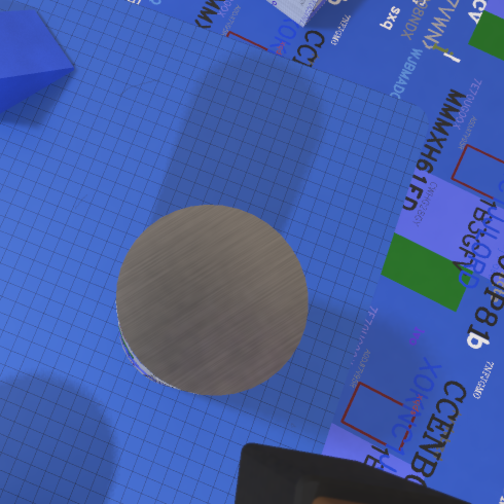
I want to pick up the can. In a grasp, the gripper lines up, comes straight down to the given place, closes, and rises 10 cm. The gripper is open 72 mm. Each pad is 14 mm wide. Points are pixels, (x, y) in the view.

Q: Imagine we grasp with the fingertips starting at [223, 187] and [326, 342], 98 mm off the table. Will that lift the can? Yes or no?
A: No
